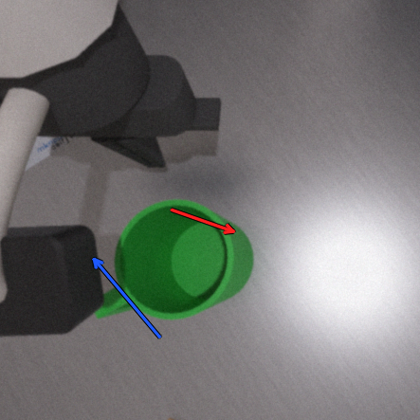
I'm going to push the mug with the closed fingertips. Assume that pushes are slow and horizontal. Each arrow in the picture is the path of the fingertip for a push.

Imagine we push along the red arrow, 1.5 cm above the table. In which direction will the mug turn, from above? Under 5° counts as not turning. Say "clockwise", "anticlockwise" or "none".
clockwise
